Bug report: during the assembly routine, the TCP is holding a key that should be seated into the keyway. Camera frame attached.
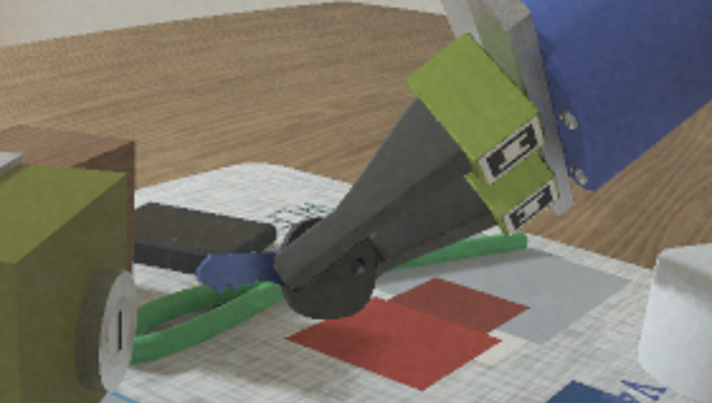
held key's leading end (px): (198, 275)
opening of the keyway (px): (119, 331)
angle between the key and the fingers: 46 deg
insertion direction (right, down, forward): [-0.97, -0.14, 0.19]
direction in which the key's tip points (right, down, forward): [-0.93, 0.08, -0.37]
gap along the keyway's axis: 12 mm
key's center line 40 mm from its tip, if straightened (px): (383, 299)
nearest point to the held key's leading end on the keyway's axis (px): (175, 339)
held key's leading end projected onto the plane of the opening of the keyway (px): (144, 269)
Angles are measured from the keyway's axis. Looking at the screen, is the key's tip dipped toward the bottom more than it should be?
Yes
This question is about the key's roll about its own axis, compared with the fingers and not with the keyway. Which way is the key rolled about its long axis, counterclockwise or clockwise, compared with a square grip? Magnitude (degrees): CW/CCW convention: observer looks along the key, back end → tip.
Can't tell exactly from this view: somewhere between 3 deg counterclockwise and 33 deg counterclockwise. I'd look again from closer, or from another side.
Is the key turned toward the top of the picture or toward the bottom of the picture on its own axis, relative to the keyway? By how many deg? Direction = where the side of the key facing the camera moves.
Hard to tell from this view: somewhere between 28 deg up and 2 deg down. A closer look or another angle would help.
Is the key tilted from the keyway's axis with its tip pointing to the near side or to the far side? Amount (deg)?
near side, 33 deg
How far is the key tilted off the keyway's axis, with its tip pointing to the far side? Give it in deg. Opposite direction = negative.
-33
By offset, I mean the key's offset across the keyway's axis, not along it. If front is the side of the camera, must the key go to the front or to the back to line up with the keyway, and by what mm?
To the front, 13 mm.
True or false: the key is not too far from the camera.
False
